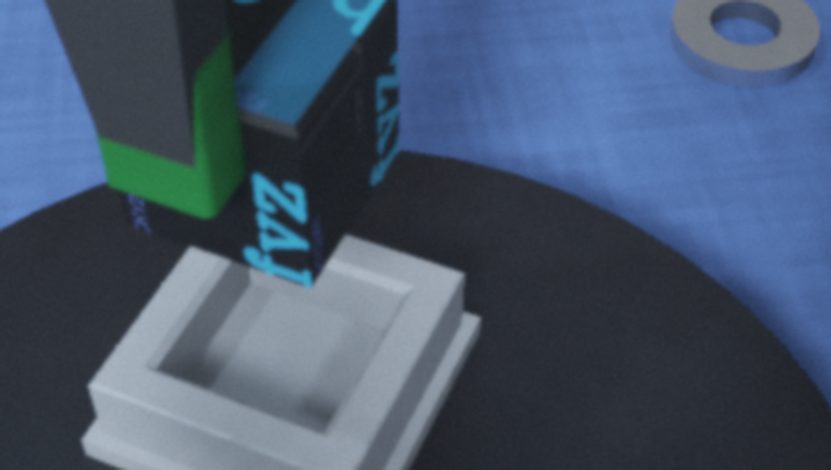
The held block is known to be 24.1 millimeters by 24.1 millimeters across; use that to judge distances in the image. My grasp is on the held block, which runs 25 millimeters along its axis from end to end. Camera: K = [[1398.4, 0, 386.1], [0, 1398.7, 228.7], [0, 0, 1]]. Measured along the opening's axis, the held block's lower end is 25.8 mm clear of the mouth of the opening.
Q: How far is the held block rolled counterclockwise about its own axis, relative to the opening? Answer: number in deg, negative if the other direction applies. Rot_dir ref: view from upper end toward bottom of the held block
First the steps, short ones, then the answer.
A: Across its bottom, its midline runs from (185, 165) to (351, 219)
Matched to the opening, that would run from (185, 165) to (351, 219)
So it's rolled about 0°
So: 0
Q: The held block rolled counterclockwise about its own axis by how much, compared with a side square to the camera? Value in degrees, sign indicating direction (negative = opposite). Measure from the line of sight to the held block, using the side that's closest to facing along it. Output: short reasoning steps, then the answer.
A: Across its bottom, its midline runs from (185, 165) to (351, 219)
Square to the camera, that would run from (173, 202) to (359, 181)
So it's rolled about 33° clockwise
So: -33
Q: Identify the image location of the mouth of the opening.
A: (282, 326)
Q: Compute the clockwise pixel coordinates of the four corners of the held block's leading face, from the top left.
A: (230, 108), (390, 157), (308, 286), (138, 227)
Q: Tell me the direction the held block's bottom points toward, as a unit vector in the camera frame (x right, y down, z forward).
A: [0.02, 0.67, 0.74]
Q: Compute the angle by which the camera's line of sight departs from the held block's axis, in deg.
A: 44 degrees
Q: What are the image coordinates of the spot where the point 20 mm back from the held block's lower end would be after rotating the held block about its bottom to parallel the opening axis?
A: (252, 64)
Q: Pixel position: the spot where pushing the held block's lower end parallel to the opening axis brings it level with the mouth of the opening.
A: (282, 326)
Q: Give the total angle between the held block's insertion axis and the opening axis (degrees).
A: 0 degrees
